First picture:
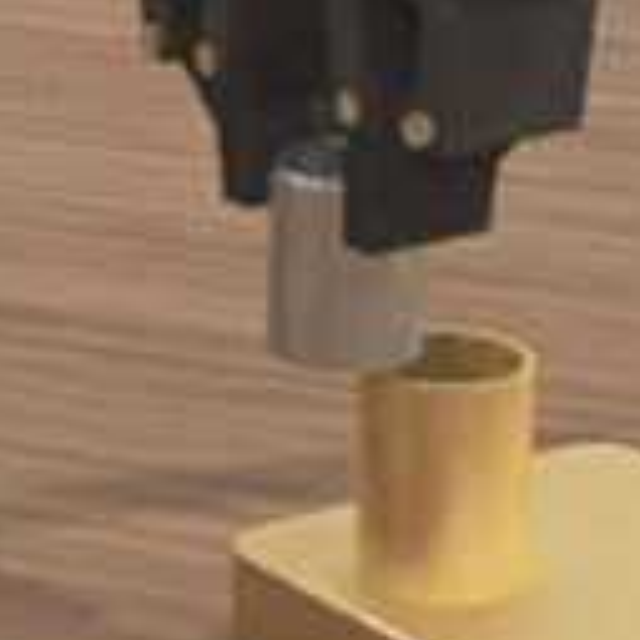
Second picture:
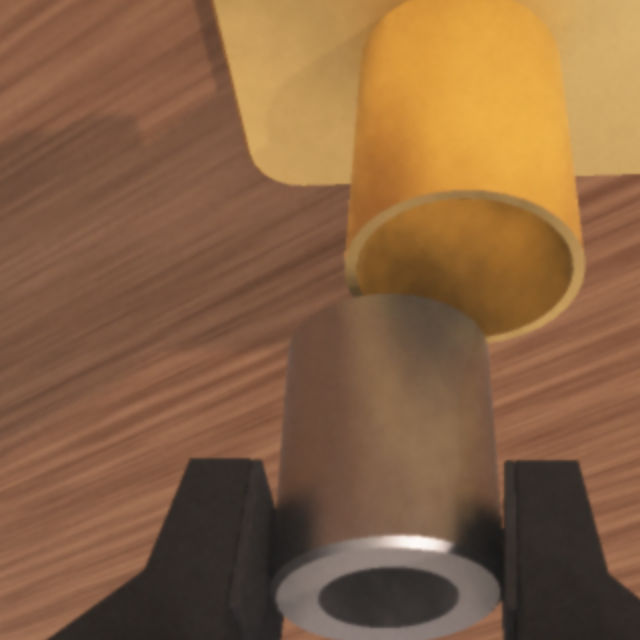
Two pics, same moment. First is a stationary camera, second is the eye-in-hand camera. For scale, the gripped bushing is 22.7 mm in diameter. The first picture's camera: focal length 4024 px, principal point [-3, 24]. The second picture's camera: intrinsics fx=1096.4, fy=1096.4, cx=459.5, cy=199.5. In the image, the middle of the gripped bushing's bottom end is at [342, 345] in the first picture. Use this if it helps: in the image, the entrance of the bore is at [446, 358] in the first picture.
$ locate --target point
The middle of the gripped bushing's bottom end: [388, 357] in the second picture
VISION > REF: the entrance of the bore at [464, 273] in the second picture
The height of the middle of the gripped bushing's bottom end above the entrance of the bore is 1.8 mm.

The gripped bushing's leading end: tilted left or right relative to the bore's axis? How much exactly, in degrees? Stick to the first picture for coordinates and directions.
left, 1°
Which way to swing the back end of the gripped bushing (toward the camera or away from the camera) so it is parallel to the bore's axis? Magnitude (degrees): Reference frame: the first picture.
away, 1°
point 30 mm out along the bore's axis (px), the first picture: [451, 161]
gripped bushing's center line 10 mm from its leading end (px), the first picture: [345, 280]
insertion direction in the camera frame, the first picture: [0.00, 0.97, 0.26]
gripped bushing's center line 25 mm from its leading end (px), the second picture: [388, 566]
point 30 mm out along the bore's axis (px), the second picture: [470, 536]
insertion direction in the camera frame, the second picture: [-0.01, -0.72, 0.69]
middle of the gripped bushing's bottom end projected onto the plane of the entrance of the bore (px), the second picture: [389, 344]
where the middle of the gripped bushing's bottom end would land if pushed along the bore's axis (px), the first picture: [342, 356]
